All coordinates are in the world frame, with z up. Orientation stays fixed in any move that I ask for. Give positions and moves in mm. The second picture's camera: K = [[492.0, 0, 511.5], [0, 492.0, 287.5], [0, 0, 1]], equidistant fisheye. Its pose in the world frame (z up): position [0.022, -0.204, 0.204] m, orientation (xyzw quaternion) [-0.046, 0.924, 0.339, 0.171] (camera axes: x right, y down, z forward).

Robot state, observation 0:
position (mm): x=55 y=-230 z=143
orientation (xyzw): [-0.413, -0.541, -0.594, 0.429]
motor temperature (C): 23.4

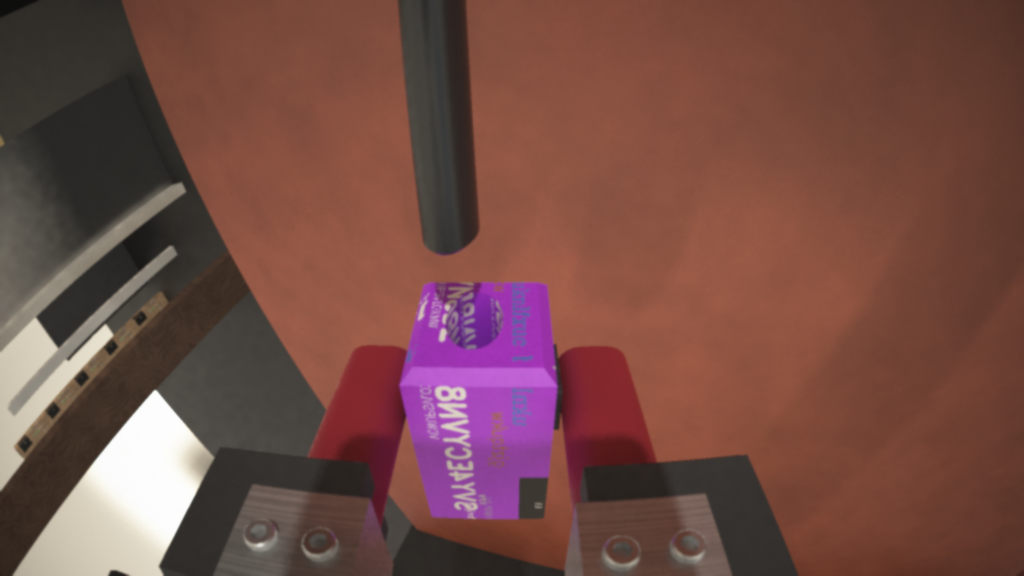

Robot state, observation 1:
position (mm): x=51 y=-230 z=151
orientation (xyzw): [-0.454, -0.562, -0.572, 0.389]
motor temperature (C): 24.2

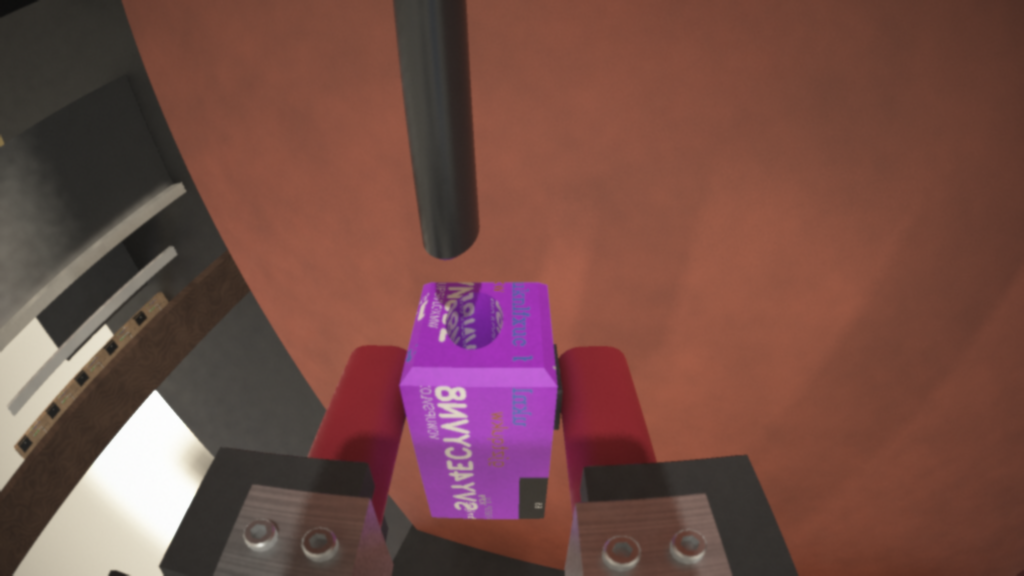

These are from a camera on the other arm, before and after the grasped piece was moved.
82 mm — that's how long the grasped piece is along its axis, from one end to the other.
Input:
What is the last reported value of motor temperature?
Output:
24.2 C
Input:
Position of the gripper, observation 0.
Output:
x=55 y=-230 z=143
